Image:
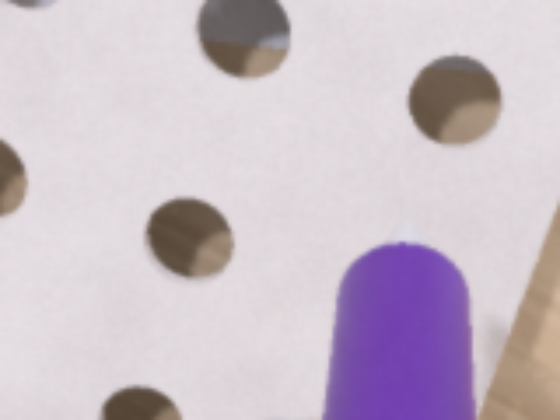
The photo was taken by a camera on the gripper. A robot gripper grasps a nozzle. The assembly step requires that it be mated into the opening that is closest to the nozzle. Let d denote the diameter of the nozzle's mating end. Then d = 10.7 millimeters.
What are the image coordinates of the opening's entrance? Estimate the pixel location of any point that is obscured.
(455, 103)

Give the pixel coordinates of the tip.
(406, 230)

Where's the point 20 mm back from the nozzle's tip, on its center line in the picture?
(403, 315)

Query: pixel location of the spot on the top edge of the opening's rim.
(456, 55)

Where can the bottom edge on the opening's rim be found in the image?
(454, 151)

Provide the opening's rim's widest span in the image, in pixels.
97

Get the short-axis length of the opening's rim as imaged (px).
94

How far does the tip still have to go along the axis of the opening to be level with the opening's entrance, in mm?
Hard to tell when looking along the axis: about 28 to 50 mm. A look from the side would settle it.

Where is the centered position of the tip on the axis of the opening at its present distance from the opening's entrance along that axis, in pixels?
(467, 178)

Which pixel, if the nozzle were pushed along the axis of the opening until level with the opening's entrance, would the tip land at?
(406, 146)

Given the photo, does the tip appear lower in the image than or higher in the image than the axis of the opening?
lower

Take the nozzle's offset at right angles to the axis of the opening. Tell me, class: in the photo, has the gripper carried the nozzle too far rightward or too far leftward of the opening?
It has carried it too far leftward.

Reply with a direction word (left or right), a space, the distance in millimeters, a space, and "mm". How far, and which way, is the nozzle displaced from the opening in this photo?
left 6.8 mm

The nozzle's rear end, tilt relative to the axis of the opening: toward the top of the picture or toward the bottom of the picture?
down

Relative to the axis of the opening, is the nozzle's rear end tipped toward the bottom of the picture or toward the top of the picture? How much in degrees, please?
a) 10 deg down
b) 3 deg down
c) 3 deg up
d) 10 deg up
a
